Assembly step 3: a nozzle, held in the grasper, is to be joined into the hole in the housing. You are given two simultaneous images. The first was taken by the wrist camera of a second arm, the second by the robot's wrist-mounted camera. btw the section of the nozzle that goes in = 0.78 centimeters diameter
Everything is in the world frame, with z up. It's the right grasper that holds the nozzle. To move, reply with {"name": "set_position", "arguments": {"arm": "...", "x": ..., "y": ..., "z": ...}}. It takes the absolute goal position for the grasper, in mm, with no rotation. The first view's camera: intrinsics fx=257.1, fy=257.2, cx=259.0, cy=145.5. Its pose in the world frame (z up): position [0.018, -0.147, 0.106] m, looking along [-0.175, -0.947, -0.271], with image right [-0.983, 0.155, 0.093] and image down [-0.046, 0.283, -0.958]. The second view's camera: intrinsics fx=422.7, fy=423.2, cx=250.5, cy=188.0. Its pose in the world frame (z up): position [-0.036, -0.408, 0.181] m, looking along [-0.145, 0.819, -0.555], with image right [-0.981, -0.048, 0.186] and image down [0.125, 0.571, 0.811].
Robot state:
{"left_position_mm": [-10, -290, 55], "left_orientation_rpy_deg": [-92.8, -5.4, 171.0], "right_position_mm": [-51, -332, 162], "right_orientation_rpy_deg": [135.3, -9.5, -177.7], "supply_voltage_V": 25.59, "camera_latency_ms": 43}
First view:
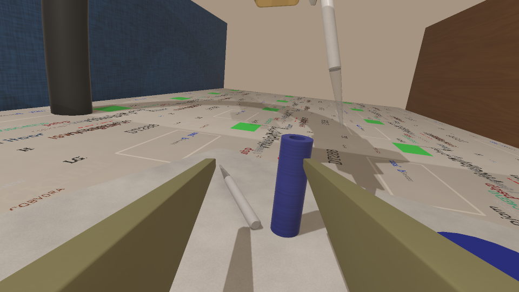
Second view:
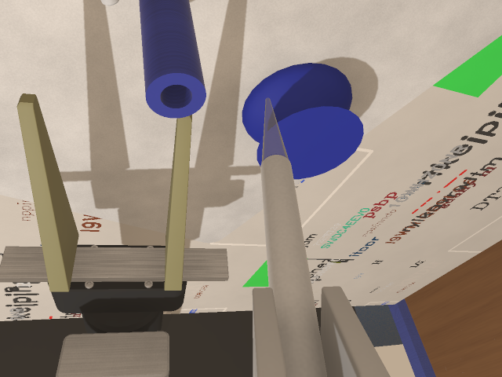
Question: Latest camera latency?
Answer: 43 ms
